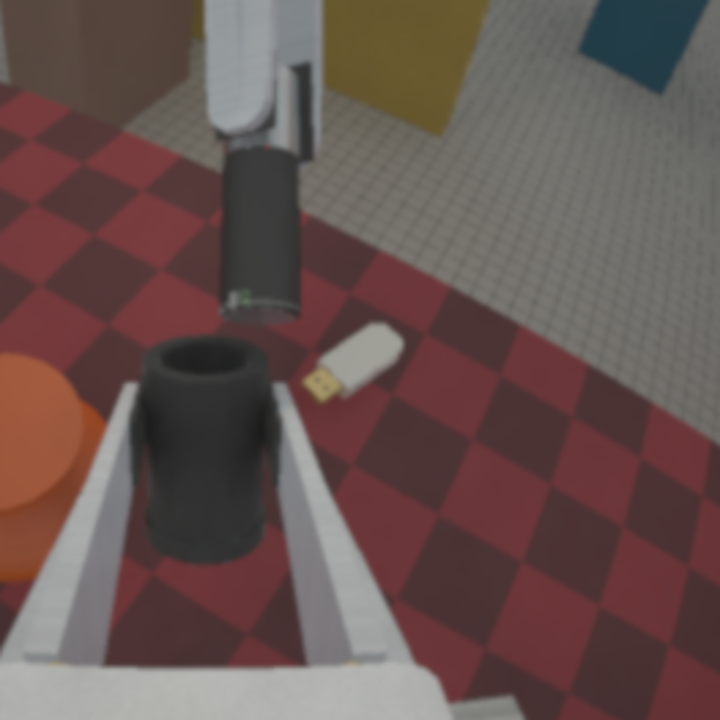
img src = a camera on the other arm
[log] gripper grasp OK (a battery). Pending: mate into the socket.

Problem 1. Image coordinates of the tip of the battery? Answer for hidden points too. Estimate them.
(259, 317)
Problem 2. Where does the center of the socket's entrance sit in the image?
(205, 355)
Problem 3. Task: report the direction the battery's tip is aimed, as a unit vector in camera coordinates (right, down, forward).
[-0.03, 0.99, -0.14]
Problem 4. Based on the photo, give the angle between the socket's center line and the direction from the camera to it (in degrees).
68°
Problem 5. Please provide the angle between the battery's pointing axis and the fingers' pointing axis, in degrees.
0°
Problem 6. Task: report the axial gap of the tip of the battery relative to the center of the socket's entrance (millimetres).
11.9 mm
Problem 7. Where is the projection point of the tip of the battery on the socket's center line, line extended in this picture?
(205, 313)
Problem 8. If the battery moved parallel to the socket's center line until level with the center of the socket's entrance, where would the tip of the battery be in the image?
(258, 360)
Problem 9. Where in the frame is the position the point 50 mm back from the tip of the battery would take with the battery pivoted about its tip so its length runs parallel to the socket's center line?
(263, 118)
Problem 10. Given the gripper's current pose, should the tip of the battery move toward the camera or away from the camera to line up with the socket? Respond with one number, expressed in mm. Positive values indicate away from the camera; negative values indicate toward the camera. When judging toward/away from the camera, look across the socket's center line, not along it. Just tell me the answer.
2.7
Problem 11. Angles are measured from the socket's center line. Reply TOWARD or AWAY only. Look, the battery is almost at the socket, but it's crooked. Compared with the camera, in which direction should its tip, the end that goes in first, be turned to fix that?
AWAY
